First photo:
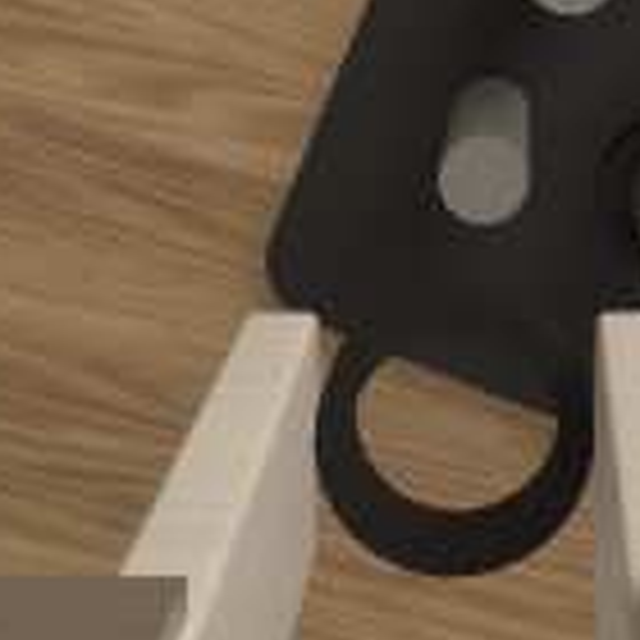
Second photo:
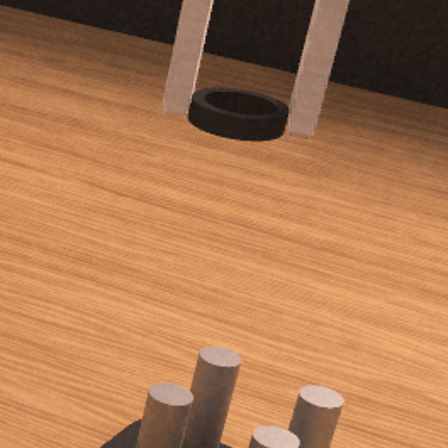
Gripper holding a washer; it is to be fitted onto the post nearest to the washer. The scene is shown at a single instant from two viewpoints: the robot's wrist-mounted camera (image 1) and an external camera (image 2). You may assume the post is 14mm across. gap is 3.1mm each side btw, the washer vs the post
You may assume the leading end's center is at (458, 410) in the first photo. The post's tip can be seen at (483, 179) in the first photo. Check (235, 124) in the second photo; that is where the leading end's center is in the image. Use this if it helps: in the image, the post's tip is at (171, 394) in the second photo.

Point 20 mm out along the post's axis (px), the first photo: (479, 219)
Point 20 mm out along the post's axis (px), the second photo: (184, 338)
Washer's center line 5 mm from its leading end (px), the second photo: (239, 107)
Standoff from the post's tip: 87.3 mm
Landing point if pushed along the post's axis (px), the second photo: (171, 391)
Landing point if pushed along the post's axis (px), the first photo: (484, 168)
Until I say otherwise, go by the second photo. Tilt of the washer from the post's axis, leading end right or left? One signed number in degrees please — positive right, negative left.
0.2
